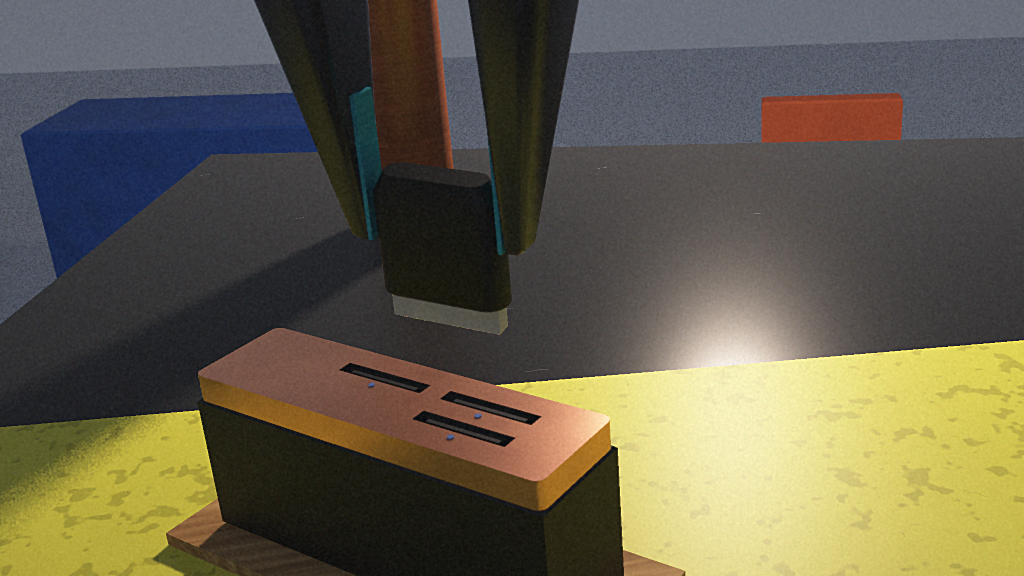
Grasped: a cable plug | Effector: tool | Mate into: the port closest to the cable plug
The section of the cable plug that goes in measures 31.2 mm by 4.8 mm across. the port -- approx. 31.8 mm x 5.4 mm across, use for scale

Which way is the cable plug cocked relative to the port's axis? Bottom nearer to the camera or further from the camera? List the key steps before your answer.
Bottom at (450, 320)
30 mm back along its center line: (439, 218)
If it were straight, that would be at (438, 213)
The difference has a component of 4.5 px nearer to the camera
At about 1.39 px/mm, that's 4.5 / 1.39 = 3.2 mm
Its upper end leans asin(3.2 / 30) = 6° that way, so its bottom points further from the camera
Answer: further

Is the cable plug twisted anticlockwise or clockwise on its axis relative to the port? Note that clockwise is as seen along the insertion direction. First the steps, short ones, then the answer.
Across its bottom, its midline runs from (399, 310) to (504, 331)
Matched to the port, that would run from (404, 305) to (499, 336)
So it's rolled about 9° anticlockwise
Answer: anticlockwise

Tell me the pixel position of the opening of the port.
(462, 428)

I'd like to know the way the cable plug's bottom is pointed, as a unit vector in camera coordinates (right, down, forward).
[0.06, 0.86, 0.50]

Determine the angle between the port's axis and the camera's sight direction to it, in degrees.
60°

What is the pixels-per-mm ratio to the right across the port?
3.7

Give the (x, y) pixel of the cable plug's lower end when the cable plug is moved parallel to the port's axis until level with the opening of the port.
(462, 428)
